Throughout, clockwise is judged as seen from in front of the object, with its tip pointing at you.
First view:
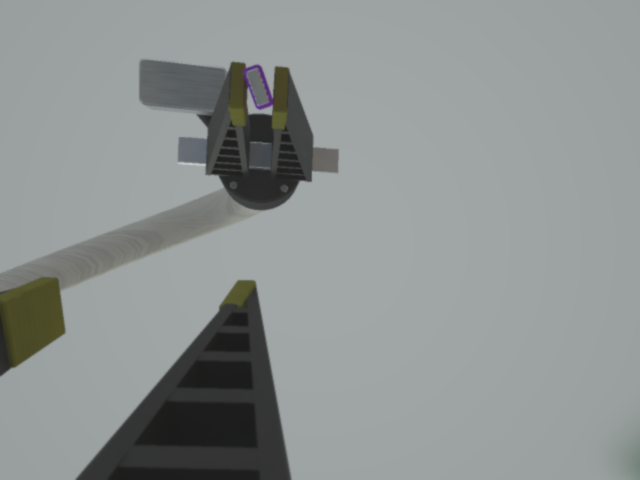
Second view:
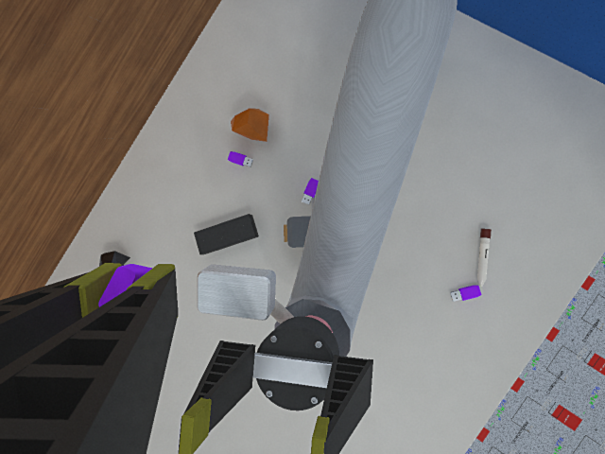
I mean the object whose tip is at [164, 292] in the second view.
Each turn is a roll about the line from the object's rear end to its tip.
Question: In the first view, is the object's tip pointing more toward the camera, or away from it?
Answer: Toward
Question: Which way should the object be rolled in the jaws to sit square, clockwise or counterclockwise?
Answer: Clockwise
